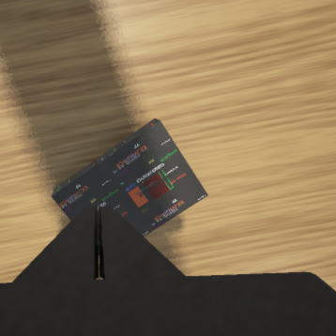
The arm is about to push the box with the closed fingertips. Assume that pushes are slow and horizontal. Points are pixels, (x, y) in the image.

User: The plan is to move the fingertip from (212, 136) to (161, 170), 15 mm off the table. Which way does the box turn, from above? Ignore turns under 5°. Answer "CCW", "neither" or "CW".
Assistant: neither
